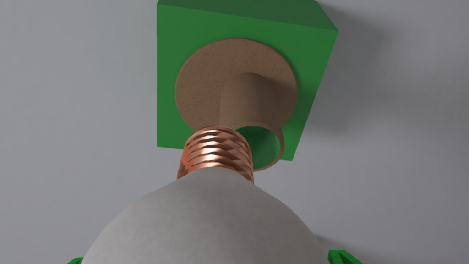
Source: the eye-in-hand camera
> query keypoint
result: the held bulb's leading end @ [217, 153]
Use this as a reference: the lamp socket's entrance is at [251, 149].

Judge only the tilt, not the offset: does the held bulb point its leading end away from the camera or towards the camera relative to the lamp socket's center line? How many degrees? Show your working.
If it were straight, the held bulb would be seen about 42° from end-on
It's seen about 35° from end-on
Its rear end leans 42 - 35 = 7° towards the camera, so its leading end points away from the camera
Final answer: away, 7°
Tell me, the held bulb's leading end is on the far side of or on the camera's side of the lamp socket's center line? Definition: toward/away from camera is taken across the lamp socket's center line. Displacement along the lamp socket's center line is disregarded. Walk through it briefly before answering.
Leading end at [217, 153], lamp socket at [251, 149]
Gap along the axis ≈ 22.1 mm
Pushed straight in, it lands at [219, 118]
Its miss has a component of 30.7 px towards the camera
Scale that way ≈ 1.74 px/mm
Offset = 30.7 / 1.74 = 17.6 mm
Final answer: camera's side
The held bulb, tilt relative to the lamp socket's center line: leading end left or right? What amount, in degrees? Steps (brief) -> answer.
Leading end at [217, 153]
30 mm back along its center line: [213, 211]
If it were straight, that would be at [213, 219]
The difference has a component of 0.4 px right
At about 3.34 px/mm, that's 0.4 / 3.34 = 0.1 mm
Its rear end leans asin(0.1 / 30) = 0° that way
Final answer: 0°
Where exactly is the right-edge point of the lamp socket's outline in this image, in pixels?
[280, 148]
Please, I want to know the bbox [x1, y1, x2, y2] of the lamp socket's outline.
[222, 126, 280, 169]
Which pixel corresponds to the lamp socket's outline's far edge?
[250, 169]
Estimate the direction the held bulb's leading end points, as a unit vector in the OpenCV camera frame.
[-0.01, -0.52, 0.86]
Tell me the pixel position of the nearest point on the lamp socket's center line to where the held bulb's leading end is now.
[254, 184]
